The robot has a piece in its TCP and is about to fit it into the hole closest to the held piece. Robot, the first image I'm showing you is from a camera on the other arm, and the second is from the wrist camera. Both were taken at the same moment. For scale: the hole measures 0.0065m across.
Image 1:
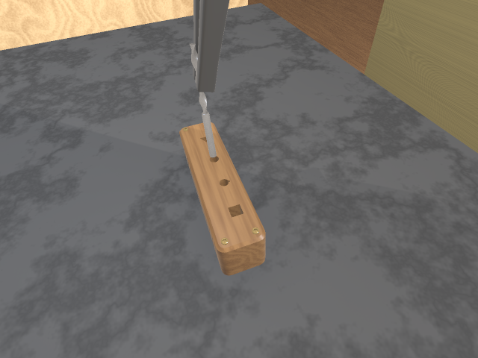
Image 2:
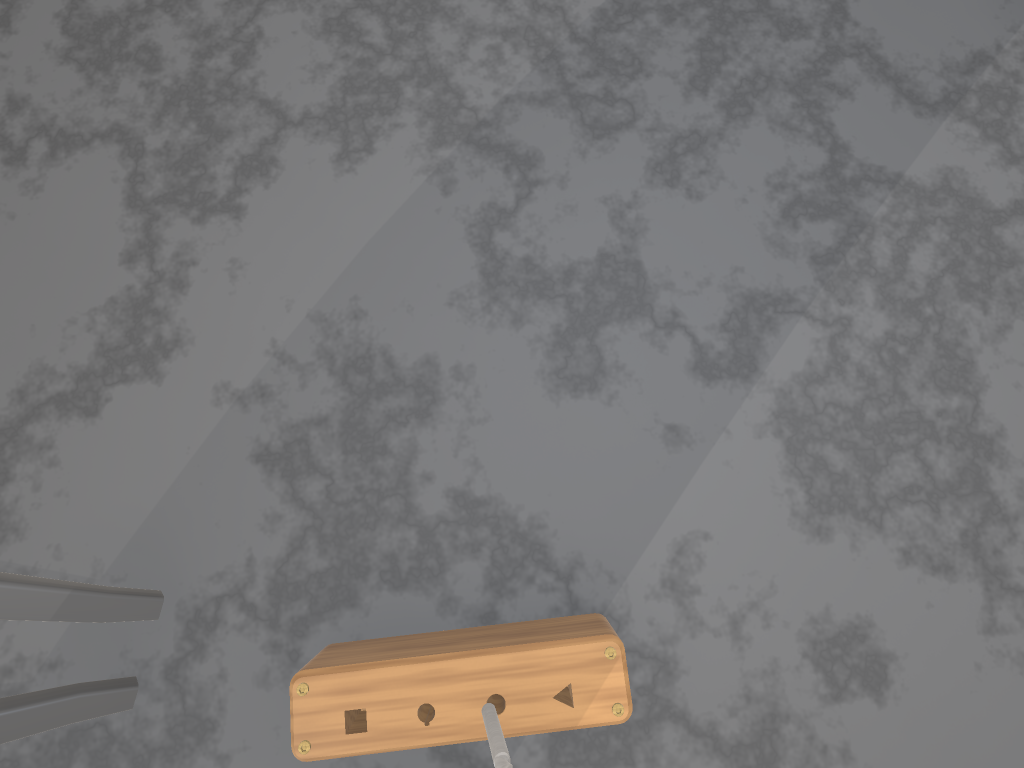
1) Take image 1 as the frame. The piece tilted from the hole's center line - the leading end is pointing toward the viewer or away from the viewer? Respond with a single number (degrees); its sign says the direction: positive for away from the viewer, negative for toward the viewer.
-9.2

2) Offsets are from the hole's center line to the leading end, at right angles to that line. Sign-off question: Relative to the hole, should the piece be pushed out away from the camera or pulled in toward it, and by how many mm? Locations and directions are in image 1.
Out away from the camera, 2.5 mm
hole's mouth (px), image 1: (214, 158)
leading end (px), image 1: (213, 156)
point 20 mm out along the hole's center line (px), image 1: (210, 136)
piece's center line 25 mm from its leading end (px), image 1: (207, 123)
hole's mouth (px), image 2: (496, 704)
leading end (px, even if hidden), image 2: (488, 710)
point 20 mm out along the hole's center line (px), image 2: (494, 733)
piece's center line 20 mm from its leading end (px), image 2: (496, 739)
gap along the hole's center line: 5.1 mm
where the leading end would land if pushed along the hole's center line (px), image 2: (489, 703)
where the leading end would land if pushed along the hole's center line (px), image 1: (214, 161)
